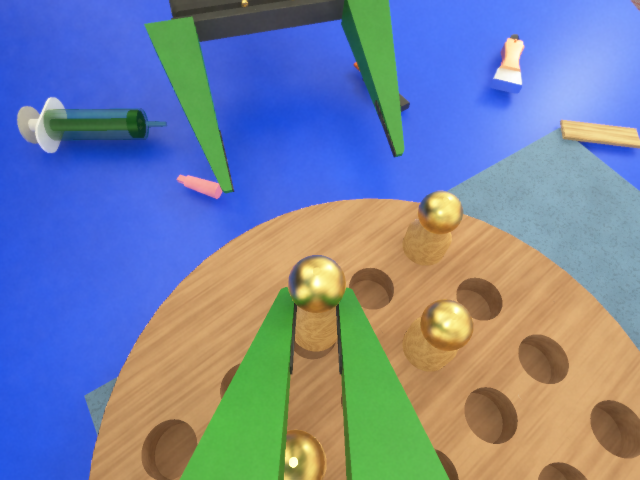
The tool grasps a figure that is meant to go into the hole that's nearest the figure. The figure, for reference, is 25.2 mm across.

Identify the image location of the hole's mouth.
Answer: [312, 335]
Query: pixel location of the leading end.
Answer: [315, 326]
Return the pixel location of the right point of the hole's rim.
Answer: [336, 334]
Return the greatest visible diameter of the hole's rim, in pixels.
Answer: 48
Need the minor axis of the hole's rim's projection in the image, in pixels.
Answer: 47
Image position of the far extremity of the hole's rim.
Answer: [312, 312]
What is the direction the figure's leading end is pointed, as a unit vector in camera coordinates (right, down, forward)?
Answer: [-0.02, 0.49, 0.87]
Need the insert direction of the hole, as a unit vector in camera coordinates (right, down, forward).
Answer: [-0.01, 0.49, 0.87]
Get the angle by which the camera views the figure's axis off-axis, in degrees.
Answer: 17
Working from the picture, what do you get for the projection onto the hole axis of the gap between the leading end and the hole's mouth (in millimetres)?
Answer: 11.3
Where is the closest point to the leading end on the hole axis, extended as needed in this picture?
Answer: [312, 328]
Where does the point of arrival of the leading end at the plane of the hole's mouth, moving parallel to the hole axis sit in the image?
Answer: [315, 333]
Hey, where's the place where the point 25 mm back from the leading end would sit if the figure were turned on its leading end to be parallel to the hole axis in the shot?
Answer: [315, 309]
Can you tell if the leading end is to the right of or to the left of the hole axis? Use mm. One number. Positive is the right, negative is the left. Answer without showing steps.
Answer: 1.7
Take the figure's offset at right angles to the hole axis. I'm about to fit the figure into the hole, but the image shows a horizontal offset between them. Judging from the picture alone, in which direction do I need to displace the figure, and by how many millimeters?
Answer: Left, 1.7 mm.
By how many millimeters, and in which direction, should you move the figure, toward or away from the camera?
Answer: 0.9 mm toward the camera
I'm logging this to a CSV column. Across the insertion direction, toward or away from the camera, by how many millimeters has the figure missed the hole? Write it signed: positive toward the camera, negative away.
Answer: -0.9
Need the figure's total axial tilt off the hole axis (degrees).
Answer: 0
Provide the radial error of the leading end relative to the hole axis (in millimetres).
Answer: 1.9
